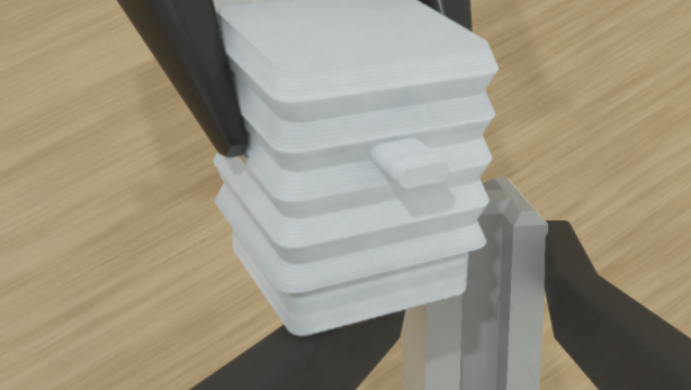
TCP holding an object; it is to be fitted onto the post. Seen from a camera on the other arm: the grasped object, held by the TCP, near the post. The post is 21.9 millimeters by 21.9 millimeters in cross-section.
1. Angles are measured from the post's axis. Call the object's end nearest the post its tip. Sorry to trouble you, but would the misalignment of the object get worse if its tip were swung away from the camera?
Yes
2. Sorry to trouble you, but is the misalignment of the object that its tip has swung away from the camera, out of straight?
Yes
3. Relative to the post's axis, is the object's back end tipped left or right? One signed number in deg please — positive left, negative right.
-1.4
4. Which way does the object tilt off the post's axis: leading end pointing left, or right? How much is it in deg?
1.4° left
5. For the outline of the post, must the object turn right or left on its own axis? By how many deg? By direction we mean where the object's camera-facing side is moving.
15.8° left
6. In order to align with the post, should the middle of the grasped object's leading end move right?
yes
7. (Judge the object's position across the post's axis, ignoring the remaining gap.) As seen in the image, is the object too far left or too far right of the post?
Too far left
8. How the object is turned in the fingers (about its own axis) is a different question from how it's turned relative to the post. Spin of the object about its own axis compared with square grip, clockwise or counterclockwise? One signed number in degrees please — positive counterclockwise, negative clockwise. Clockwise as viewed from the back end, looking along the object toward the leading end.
0.0
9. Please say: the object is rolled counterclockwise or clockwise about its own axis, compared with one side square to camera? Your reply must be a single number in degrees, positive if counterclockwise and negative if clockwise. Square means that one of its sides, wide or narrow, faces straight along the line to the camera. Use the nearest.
24.1
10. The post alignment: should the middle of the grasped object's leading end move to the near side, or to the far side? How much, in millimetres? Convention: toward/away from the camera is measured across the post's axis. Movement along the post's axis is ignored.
39.7 mm to the far side
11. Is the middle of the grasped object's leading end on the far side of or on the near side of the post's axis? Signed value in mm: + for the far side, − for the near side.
-39.7
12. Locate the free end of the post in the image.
(473, 196)
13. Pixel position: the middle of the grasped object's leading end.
(347, 269)
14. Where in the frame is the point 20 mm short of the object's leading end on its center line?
(348, 143)
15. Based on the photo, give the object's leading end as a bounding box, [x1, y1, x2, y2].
[229, 212, 471, 340]
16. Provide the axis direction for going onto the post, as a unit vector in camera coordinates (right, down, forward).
[-0.03, 0.96, 0.29]
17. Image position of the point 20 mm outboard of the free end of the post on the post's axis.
(476, 91)
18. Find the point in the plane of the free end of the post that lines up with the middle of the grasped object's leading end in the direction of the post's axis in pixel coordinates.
(347, 292)
